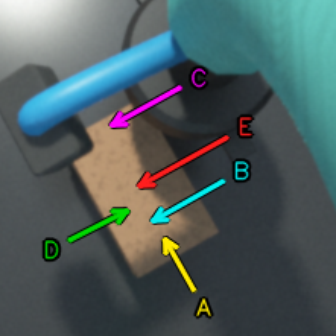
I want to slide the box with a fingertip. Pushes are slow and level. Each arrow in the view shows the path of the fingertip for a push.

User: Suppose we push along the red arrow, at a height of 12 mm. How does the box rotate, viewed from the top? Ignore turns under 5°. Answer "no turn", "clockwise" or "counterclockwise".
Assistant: no turn
